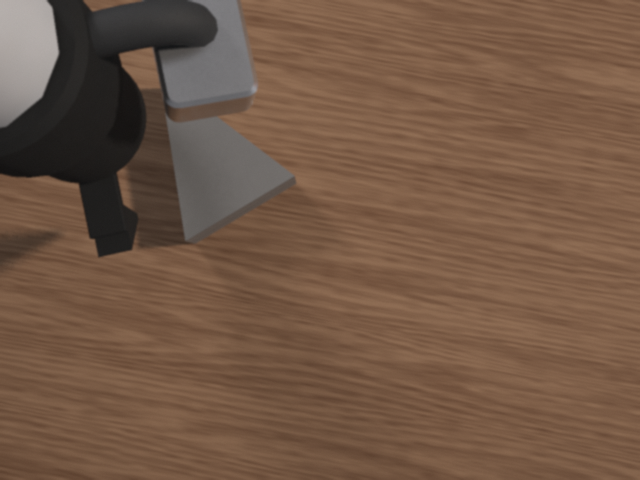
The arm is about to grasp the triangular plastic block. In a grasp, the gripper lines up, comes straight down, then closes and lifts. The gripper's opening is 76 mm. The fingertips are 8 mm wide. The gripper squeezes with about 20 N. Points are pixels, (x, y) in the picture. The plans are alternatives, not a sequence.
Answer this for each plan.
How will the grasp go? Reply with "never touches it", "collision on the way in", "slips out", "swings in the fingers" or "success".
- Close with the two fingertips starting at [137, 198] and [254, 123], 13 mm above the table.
success
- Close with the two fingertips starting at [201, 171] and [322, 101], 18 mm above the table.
collision on the way in
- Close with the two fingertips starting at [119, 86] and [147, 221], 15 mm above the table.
never touches it
